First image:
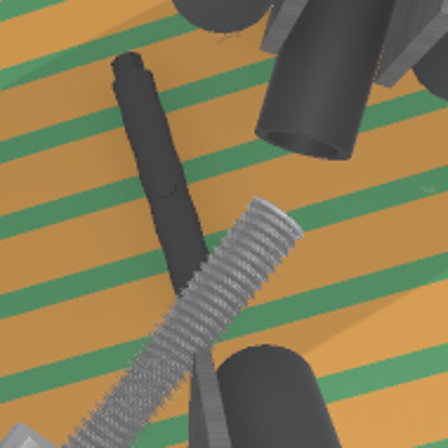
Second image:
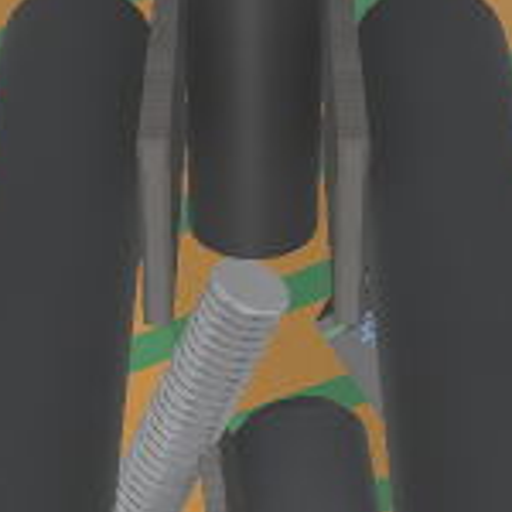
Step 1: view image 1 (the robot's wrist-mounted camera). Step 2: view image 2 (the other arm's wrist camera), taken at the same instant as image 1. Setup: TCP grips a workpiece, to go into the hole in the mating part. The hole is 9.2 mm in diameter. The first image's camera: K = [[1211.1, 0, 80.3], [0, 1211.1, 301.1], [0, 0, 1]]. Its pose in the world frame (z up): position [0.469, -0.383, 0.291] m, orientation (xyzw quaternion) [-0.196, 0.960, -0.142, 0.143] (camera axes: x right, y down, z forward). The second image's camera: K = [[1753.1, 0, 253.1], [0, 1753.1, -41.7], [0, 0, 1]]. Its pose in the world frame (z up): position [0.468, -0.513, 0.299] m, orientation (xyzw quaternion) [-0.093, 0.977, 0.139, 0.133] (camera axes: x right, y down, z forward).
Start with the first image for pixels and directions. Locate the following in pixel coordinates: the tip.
[279, 215]

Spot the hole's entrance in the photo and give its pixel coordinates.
[302, 144]

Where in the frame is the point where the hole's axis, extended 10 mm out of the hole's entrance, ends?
[279, 223]

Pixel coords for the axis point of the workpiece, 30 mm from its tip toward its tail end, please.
[127, 409]

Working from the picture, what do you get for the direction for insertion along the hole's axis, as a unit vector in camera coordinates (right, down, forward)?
[0.28, -0.96, 0.03]

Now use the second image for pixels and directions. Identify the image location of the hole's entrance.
[253, 219]

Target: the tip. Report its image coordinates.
[252, 283]

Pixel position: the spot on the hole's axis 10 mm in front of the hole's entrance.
[253, 305]

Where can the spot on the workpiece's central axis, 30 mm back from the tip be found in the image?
[144, 500]

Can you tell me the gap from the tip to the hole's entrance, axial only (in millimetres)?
9 mm

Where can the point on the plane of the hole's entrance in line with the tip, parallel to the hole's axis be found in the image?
[252, 208]

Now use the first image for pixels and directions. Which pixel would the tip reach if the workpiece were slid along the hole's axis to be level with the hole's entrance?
[299, 146]

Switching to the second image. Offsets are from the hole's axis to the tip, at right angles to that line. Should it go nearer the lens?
Yes

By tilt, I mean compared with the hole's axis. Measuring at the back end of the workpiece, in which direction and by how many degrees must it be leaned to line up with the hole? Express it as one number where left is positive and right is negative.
-22°

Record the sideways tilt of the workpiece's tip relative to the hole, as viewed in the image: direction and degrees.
Right, 22°

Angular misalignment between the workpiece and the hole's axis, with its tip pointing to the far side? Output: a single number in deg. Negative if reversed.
0

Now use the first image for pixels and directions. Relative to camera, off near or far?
Far
